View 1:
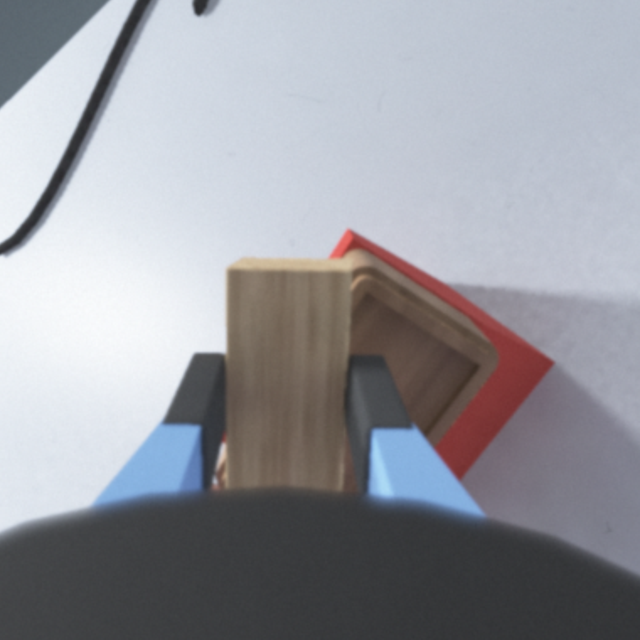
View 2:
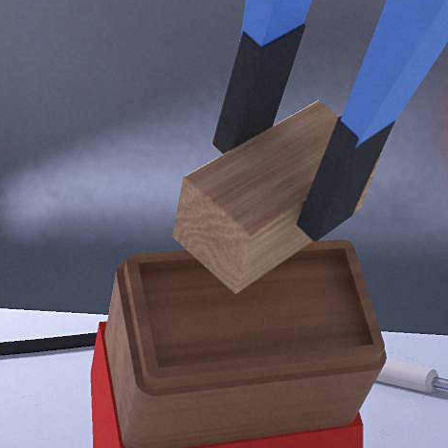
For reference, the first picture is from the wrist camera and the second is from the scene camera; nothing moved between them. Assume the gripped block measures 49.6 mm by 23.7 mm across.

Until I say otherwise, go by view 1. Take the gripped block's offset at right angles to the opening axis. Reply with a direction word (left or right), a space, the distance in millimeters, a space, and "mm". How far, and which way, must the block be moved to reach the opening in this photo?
right 13 mm
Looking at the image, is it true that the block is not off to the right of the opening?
Yes
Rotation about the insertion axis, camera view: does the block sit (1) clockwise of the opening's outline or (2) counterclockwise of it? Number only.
2
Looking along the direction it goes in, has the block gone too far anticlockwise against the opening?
Yes
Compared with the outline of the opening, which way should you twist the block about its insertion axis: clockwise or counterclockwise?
Twist it clockwise.
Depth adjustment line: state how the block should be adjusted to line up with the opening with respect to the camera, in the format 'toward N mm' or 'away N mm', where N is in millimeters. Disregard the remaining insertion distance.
away 17 mm
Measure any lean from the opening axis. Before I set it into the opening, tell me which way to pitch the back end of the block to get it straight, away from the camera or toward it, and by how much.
Away from the camera by 2.4°
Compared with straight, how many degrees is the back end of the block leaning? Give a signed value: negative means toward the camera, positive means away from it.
-2.4°
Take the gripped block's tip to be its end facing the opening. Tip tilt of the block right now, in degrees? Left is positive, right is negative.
-3.4°
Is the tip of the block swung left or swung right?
It's swung right.
